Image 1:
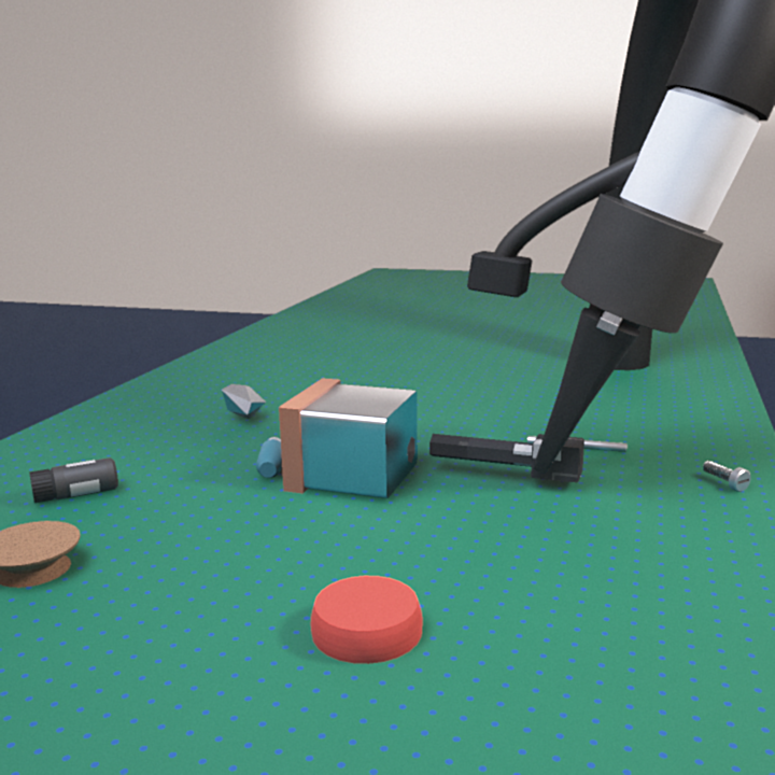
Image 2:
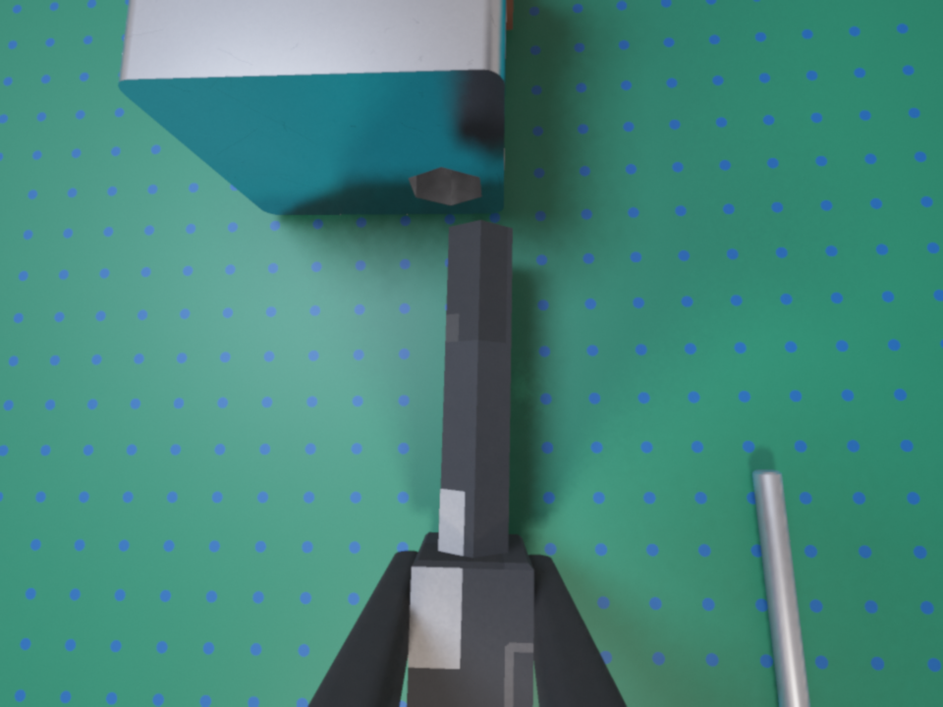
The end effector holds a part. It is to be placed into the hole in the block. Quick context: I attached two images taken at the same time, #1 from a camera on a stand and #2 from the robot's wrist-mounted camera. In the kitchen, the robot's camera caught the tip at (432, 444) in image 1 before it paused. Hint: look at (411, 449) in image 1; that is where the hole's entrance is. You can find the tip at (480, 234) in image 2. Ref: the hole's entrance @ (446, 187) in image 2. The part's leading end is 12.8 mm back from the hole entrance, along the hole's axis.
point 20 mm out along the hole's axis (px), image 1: (439, 452)
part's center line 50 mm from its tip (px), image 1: (503, 452)
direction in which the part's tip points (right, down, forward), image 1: [-0.94, -0.08, 0.32]
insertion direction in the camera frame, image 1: [-0.95, -0.08, 0.31]
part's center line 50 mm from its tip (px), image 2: (475, 447)
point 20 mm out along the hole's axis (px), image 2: (444, 266)
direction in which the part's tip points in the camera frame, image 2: [0.02, -0.99, 0.13]
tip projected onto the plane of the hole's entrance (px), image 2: (481, 184)
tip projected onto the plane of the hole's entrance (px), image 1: (415, 443)
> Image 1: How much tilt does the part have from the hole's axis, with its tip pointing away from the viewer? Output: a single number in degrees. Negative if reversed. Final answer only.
0
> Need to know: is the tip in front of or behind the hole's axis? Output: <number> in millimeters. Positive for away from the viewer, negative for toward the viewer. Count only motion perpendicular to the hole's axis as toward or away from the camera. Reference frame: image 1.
7.6
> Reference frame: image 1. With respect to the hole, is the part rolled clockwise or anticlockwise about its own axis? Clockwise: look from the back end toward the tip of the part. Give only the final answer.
clockwise
